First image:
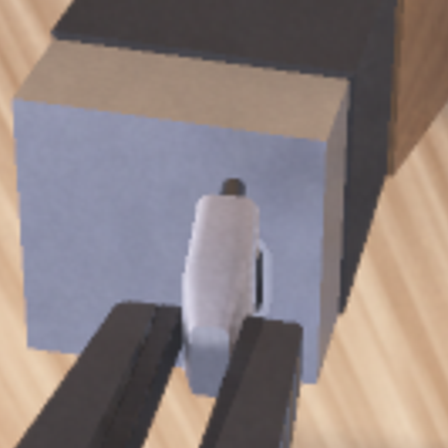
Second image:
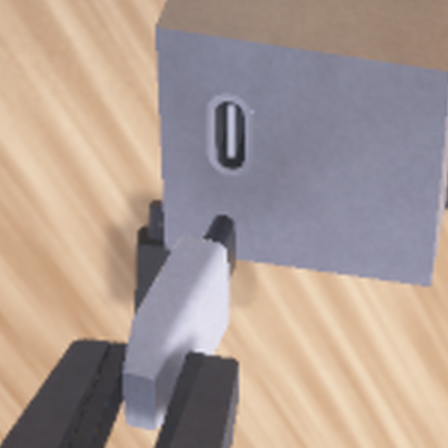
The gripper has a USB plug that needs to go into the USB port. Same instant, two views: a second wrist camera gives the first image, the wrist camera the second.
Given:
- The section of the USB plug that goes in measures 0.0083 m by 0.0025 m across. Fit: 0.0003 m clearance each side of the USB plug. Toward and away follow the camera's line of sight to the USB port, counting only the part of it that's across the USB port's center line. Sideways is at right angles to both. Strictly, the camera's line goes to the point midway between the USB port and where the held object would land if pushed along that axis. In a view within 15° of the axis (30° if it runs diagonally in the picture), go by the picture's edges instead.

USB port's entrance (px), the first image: [247, 279]
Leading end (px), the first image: [233, 213]
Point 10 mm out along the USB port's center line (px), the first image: [227, 328]
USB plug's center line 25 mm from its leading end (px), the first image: [211, 348]
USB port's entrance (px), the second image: [230, 135]
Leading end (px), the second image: [225, 243]
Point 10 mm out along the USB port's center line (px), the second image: [211, 189]
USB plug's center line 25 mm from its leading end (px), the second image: [147, 387]
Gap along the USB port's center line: 5 mm
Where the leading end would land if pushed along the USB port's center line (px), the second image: [234, 214]
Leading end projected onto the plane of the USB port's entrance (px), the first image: [244, 188]
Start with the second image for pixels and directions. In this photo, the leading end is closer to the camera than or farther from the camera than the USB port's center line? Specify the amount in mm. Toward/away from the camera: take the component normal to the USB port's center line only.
Farther, 10 mm
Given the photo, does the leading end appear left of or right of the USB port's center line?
Right
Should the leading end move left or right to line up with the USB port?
Left
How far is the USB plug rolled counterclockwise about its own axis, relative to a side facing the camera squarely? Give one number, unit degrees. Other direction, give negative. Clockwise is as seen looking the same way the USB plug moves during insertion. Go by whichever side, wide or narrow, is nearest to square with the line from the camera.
22
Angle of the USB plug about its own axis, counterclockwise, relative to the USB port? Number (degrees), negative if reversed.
0
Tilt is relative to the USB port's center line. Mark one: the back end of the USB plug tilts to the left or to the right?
left
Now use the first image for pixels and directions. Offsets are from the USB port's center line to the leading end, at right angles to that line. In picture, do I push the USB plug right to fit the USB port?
Yes
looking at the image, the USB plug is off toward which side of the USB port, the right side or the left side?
the left side
